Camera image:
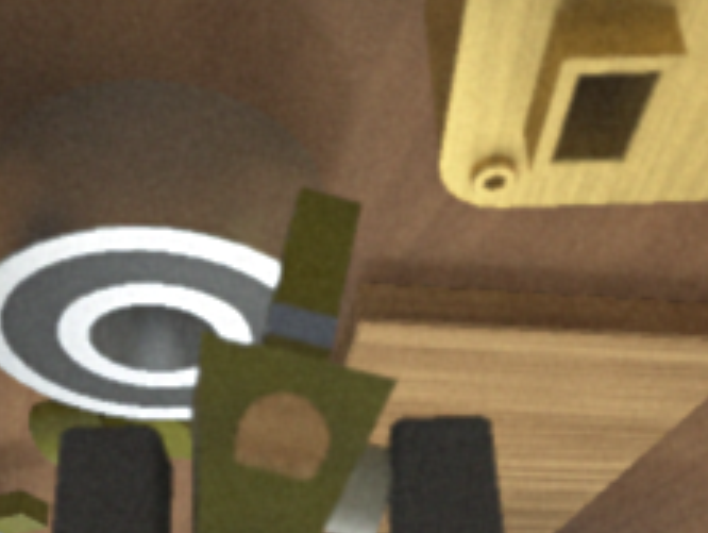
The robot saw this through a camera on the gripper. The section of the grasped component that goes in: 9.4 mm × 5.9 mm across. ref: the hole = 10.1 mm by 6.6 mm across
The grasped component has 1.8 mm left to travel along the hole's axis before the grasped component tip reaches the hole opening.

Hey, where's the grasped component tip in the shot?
[322, 219]
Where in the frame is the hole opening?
[602, 120]
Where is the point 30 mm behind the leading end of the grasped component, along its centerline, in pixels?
[255, 519]
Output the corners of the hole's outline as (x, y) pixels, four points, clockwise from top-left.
[579, 75], [660, 72], [623, 160], [551, 162]
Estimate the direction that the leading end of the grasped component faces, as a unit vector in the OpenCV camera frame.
[0.20, -0.94, 0.27]
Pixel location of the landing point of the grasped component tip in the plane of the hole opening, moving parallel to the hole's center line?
[321, 204]
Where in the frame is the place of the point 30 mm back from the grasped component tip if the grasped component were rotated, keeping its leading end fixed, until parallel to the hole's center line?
[334, 512]
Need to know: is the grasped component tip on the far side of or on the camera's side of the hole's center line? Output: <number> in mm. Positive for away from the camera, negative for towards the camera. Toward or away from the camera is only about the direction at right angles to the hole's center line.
4
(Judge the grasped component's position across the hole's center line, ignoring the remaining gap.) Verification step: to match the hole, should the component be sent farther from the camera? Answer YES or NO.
NO
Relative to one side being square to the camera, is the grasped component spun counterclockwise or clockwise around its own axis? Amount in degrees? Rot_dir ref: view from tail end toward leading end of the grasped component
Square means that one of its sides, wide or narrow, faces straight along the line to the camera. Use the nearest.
Clockwise, 4 degrees
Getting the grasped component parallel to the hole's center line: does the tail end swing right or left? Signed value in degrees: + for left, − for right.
-14
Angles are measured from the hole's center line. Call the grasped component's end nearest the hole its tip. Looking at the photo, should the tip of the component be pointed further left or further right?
It should be pointed further left.
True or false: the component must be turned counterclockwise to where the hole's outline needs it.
True
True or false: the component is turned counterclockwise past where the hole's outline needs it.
False
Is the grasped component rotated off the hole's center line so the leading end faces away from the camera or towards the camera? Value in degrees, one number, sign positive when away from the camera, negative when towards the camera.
-4
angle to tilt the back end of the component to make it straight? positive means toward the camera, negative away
+4°
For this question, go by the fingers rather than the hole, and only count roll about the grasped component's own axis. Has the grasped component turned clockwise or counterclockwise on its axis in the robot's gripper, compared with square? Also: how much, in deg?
Clockwise, 10 degrees
